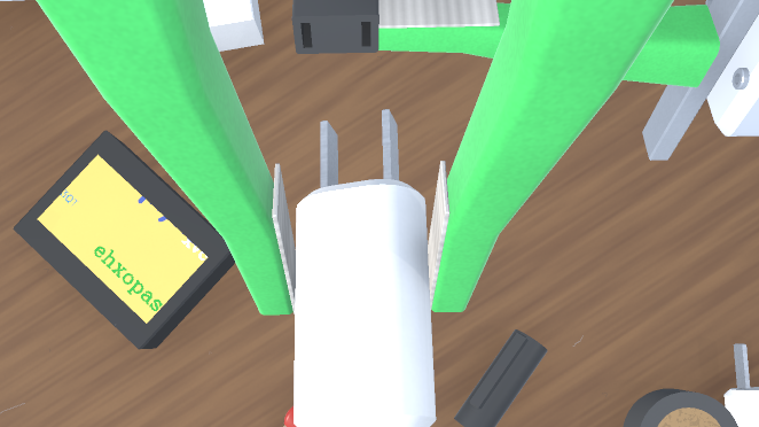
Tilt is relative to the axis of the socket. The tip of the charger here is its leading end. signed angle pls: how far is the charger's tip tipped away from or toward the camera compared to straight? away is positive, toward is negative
-10°

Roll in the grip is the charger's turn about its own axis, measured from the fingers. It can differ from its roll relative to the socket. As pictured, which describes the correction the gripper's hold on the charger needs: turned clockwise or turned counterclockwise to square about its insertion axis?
It needs to be turned clockwise.

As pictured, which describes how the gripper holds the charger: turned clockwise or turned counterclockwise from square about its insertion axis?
It's held turned counterclockwise from square.

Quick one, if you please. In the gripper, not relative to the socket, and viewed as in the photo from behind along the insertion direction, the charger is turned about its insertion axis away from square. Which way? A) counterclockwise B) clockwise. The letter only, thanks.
A

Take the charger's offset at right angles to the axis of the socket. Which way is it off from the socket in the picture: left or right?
Right

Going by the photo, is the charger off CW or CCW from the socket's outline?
It's off 17° CCW.

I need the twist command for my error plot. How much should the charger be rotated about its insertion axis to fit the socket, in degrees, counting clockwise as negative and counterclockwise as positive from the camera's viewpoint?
-17°

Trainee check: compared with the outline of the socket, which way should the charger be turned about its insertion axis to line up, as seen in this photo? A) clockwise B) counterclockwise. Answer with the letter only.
A

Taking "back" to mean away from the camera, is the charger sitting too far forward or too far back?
too far back

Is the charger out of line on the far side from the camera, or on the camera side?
On the far side from the camera, 2.0 mm.

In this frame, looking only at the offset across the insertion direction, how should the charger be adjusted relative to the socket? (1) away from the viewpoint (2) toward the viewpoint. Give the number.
2
